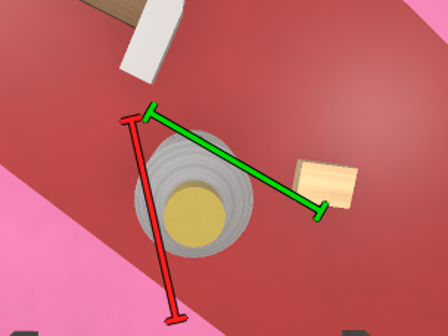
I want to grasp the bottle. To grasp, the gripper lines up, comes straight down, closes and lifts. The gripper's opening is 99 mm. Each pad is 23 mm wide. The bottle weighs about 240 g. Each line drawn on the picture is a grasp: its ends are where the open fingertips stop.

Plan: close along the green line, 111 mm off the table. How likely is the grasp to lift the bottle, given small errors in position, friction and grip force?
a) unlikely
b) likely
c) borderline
a
